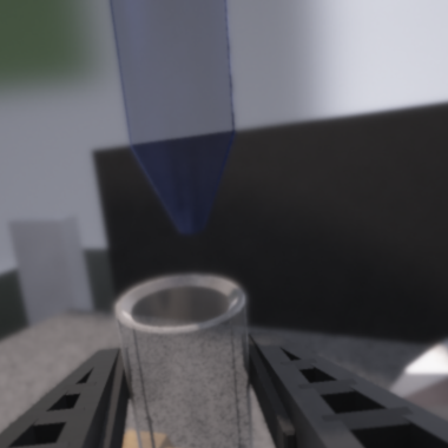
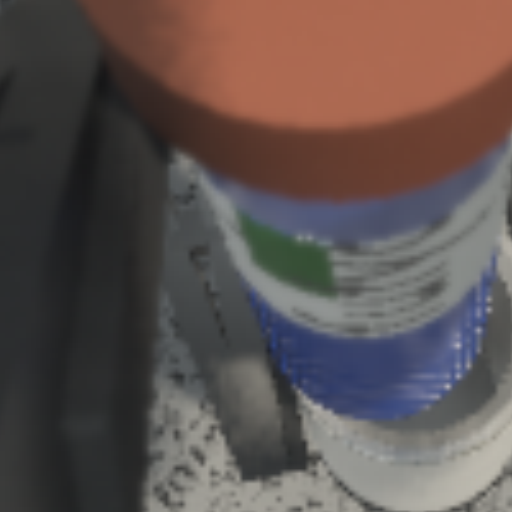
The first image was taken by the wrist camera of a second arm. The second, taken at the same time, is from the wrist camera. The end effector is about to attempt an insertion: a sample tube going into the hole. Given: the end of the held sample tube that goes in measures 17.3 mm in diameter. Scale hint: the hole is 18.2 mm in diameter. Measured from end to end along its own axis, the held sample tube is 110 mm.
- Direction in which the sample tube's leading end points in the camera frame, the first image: [0.12, 0.92, 0.38]
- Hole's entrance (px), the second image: [412, 324]
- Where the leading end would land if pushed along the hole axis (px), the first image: [197, 292]
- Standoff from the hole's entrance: 12 mm
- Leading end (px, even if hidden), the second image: [376, 335]
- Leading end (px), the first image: [191, 230]
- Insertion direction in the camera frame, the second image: [0.08, 0.41, 0.91]
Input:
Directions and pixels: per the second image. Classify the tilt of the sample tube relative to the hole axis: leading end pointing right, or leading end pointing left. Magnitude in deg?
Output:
0.0°
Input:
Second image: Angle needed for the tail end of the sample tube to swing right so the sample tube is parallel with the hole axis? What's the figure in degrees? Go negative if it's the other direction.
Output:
0.0
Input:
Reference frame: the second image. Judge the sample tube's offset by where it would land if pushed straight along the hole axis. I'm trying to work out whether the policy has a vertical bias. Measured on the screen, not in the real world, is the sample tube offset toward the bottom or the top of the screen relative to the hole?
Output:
Bottom
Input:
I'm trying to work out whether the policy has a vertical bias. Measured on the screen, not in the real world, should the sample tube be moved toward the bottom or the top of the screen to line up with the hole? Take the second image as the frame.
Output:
Top
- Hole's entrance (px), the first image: [179, 299]
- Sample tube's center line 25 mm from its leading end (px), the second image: [370, 279]
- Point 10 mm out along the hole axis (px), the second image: [412, 304]
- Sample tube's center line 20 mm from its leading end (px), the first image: [179, 110]
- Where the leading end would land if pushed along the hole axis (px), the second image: [379, 357]
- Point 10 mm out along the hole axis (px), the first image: [172, 247]
